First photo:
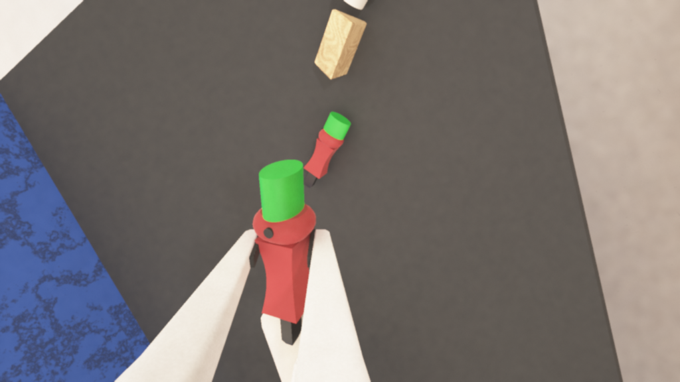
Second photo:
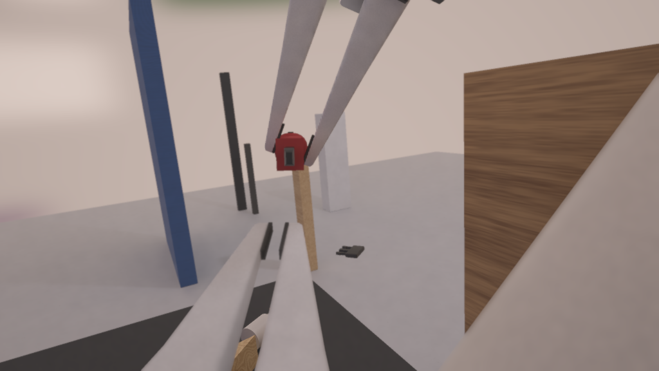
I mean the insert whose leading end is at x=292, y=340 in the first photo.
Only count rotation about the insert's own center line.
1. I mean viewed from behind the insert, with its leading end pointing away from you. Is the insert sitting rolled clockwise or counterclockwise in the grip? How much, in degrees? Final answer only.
clockwise, 22°

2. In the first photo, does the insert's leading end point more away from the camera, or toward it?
away

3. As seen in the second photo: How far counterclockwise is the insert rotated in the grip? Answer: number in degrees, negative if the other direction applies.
22

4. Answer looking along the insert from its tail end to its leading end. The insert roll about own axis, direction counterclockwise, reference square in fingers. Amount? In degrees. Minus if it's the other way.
-22

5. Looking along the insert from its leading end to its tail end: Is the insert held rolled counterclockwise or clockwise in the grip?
counterclockwise
